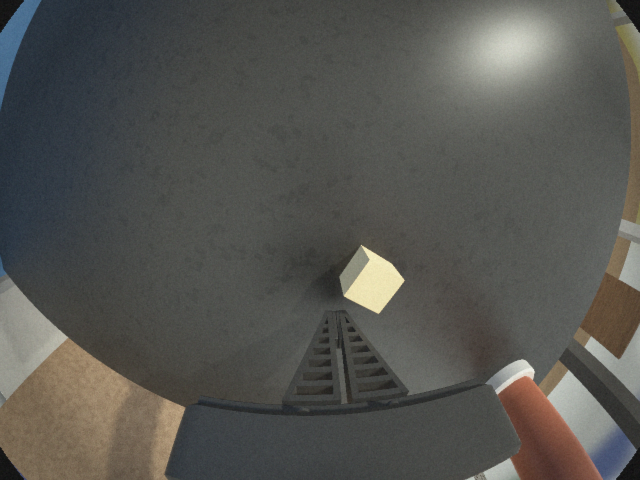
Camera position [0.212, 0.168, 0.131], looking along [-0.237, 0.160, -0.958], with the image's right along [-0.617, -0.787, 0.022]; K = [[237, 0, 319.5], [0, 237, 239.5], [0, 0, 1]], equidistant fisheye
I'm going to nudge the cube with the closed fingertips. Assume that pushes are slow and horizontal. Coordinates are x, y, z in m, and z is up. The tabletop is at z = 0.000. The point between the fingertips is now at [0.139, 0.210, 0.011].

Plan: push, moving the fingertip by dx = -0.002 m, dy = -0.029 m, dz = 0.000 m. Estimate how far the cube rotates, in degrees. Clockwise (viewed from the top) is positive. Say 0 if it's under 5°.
-36

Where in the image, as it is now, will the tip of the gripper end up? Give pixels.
[376, 291]

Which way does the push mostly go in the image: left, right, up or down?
right

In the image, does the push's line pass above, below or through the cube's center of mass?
Below it

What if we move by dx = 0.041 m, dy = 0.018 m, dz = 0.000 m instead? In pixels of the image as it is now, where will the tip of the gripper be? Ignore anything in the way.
[267, 285]

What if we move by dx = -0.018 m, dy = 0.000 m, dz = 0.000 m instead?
[351, 333]
